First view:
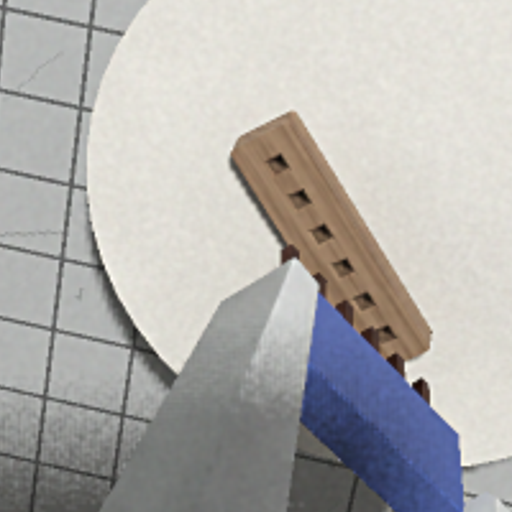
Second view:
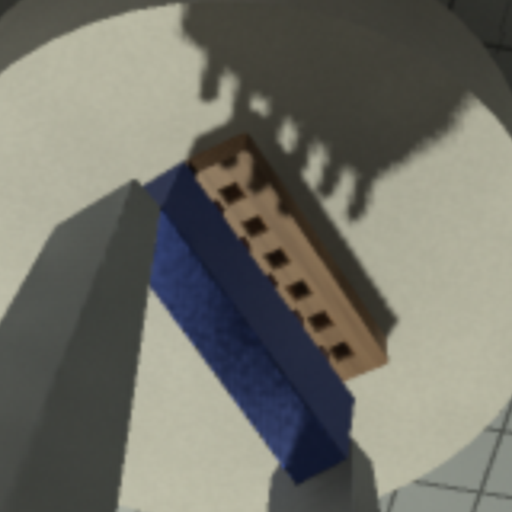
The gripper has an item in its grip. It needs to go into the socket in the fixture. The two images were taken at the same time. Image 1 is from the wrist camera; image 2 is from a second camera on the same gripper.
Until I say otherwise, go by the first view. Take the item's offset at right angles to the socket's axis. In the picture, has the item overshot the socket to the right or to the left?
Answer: It has overshot to the right.
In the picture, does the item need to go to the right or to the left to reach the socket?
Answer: It needs to go to the left.
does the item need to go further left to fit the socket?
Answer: yes
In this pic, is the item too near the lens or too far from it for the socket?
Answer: Too far
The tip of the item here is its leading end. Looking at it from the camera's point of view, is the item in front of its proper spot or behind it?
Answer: behind
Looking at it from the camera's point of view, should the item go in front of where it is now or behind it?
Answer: front
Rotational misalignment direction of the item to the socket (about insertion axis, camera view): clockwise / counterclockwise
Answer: counterclockwise
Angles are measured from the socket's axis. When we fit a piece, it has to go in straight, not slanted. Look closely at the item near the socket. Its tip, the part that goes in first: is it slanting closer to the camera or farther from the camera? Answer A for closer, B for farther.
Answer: A
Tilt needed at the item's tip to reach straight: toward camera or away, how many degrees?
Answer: Away, 9.8°
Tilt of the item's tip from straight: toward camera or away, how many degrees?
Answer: Toward, 9.8°
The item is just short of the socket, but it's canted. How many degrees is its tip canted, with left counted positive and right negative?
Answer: +8.9°
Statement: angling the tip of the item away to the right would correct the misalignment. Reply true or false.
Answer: true
